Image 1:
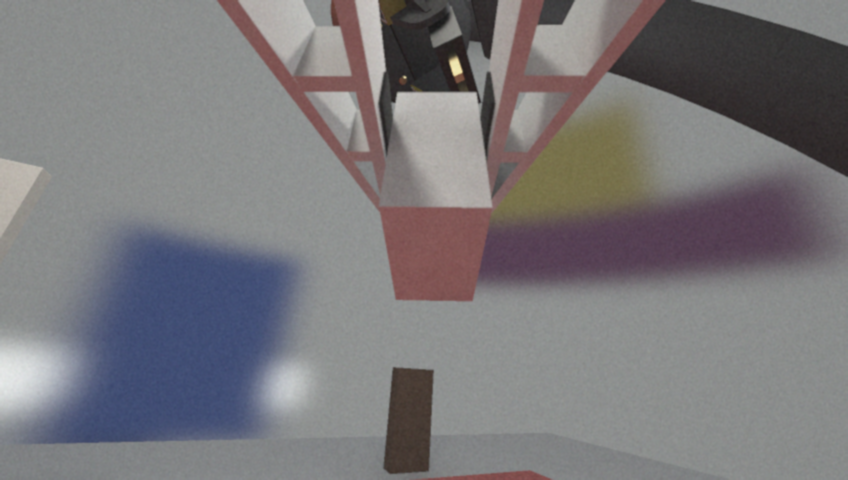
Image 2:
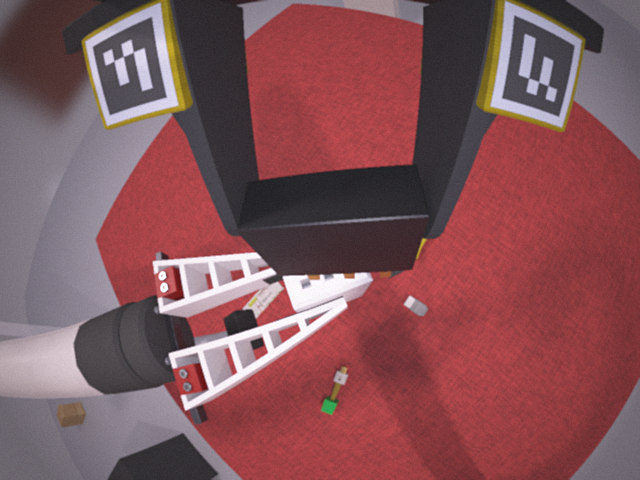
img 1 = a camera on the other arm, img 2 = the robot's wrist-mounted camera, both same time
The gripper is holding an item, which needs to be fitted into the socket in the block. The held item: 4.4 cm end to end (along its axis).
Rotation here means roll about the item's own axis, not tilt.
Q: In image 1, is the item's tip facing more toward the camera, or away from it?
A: toward
